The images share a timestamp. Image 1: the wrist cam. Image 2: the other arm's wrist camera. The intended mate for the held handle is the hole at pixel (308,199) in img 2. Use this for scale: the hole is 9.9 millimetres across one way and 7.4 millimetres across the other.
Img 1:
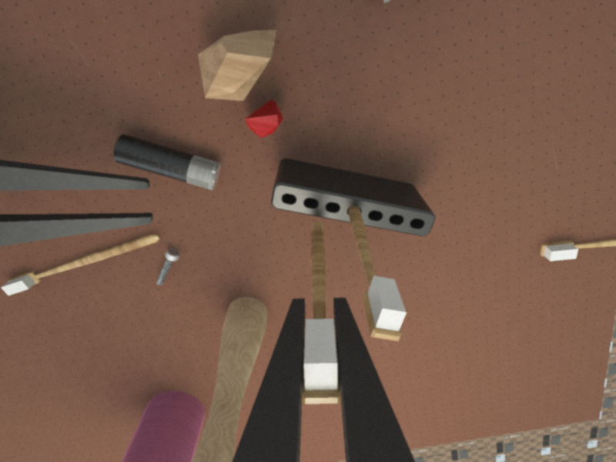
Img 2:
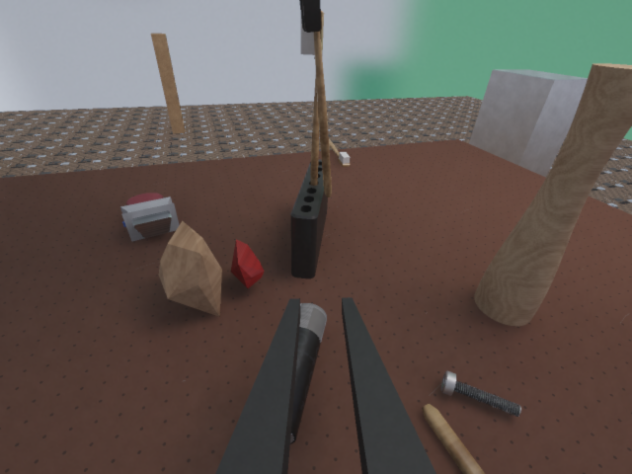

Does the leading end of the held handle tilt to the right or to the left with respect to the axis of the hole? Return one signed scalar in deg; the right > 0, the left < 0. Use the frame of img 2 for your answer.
7
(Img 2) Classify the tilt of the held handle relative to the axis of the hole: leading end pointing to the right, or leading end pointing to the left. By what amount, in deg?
Right, 7°
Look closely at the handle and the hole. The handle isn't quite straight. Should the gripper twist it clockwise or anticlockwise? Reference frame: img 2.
clockwise
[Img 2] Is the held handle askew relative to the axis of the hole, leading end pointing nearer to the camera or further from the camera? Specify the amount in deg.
Further, 1°
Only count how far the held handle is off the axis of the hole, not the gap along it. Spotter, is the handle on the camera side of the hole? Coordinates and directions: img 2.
No
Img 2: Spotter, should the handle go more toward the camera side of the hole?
Yes
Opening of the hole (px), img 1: [311, 203]
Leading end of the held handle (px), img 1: [317, 224]
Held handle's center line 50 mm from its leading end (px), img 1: [318, 255]
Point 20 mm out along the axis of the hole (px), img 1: [311, 216]
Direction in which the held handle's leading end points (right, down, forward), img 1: [0.00, -0.34, 0.94]
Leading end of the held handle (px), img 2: [328, 195]
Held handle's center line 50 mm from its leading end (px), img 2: [323, 127]
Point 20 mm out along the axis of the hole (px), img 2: [309, 173]
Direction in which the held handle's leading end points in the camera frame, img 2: [0.09, 0.81, 0.58]
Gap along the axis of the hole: 0.4 mm
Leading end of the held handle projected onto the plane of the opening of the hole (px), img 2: [328, 196]
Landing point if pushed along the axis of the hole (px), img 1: [317, 223]
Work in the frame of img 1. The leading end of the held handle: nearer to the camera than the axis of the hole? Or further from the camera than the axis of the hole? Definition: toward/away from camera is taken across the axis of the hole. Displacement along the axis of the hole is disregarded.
Further
